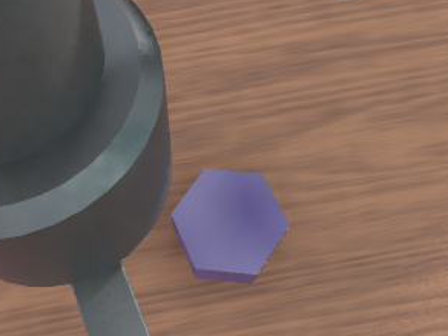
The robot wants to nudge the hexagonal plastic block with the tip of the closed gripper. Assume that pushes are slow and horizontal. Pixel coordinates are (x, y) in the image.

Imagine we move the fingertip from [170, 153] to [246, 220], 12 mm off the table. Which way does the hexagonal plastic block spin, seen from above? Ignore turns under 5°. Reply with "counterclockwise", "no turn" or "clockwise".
clockwise
